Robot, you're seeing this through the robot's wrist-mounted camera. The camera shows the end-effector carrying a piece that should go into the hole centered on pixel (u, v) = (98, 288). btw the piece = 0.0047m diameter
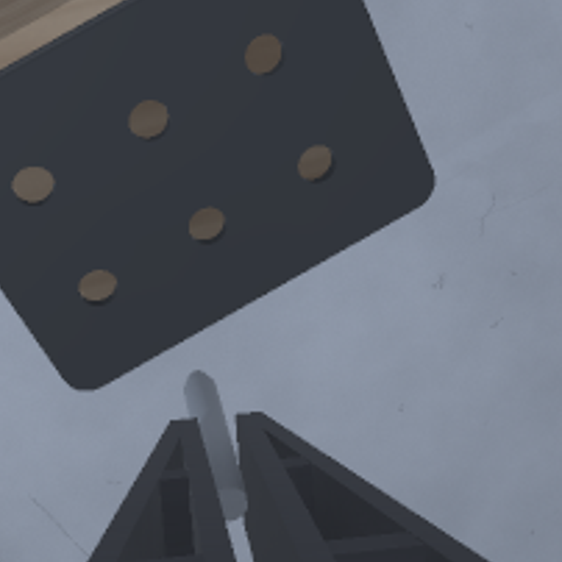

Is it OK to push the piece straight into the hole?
Not yet. Swing the piece's back end 5 degrees right and 3 degrees away from the camera, pivoting on its tip. Shift the piece 8.9 mm left and 14.0 mm toward the camera. Then guide it straight in.
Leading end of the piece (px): (197, 379)
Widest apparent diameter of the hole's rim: 40 px
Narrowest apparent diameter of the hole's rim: 35 px
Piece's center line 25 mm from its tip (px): (223, 483)
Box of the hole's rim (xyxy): [78, 270, 118, 306]
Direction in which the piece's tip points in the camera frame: [-0.12, -0.35, 0.93]
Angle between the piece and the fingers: 15 degrees
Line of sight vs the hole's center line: 26 degrees
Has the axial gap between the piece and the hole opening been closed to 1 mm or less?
No
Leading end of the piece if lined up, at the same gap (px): (108, 321)
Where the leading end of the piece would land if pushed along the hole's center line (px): (182, 344)
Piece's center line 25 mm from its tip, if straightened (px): (243, 485)
